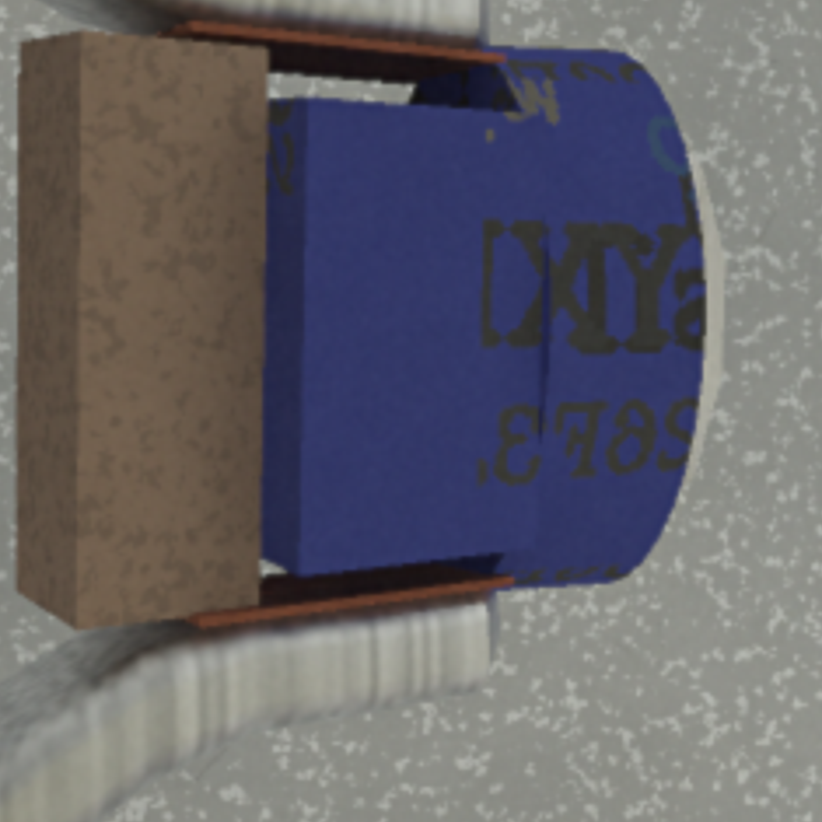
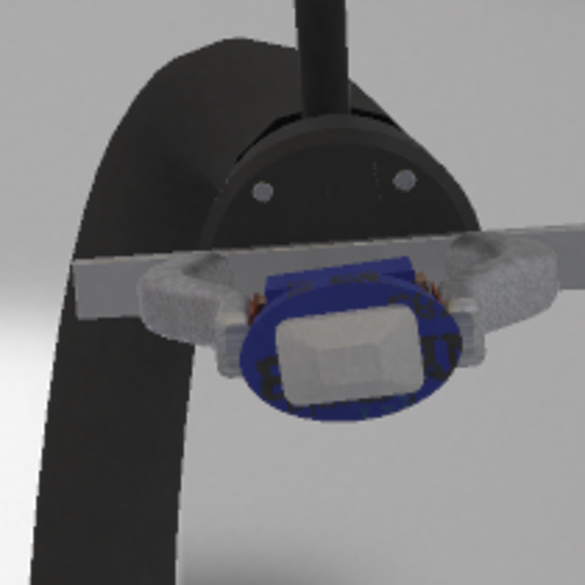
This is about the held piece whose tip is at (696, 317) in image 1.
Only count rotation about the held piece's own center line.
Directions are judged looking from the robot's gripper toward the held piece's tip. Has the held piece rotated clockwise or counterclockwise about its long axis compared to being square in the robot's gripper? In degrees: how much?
clockwise, 5°

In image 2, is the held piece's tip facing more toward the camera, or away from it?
toward

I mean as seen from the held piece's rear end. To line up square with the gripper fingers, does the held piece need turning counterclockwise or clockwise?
counterclockwise

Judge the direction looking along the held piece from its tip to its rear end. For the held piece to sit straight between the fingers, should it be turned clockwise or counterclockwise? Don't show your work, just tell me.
clockwise
